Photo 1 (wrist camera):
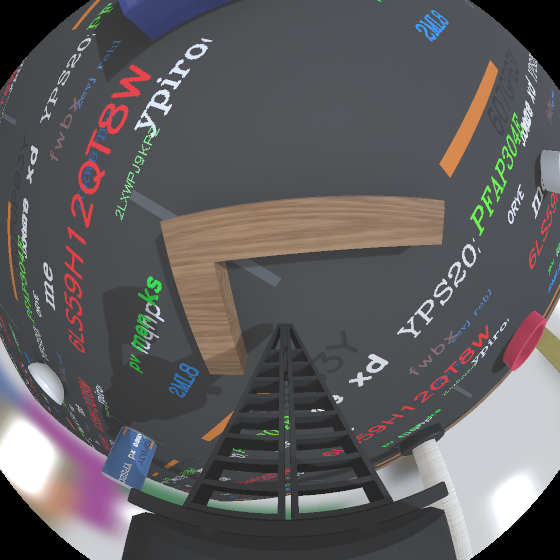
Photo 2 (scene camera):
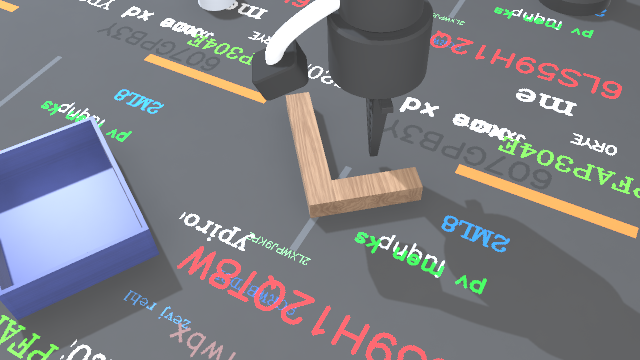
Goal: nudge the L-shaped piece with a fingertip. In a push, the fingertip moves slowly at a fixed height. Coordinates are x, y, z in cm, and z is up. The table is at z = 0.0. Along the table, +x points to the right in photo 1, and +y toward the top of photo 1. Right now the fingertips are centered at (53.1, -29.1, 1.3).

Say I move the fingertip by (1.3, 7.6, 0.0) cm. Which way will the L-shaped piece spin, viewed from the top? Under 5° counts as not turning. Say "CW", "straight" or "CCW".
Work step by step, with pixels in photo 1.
The push goes from (285, 328) to (315, 188).
In photo 1, it goes mostly up.
The center of mass is at (272, 261).
The push's line passes right of the center of mass.
Pushing up, right of the center of mass, turns it counterclockwise.
Answer: CCW
